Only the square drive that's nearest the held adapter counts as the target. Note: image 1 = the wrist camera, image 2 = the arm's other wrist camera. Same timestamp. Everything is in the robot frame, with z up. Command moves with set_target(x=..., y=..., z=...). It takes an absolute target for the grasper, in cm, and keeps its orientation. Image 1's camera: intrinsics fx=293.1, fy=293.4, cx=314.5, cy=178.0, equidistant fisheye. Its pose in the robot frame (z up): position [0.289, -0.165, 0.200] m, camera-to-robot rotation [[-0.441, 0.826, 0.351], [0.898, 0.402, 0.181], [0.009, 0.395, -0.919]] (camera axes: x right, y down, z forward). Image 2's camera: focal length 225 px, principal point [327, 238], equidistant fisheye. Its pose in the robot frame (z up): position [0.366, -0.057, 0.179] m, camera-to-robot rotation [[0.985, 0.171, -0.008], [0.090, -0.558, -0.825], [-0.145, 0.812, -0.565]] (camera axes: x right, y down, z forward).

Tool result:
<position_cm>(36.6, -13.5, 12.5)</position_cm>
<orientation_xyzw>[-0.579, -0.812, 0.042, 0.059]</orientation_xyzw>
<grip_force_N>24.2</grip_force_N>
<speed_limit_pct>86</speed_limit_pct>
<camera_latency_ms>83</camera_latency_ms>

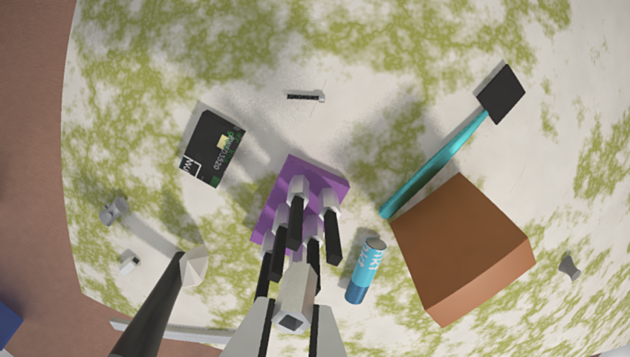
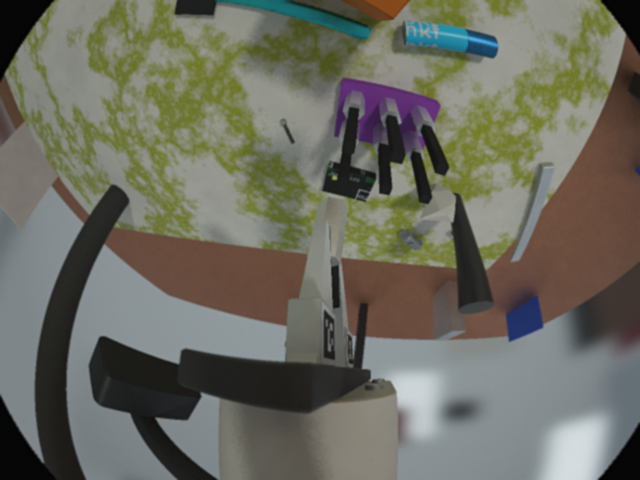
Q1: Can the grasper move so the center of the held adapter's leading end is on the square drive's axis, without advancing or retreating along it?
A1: set_target(x=36.8, y=-13.9, z=12.5)
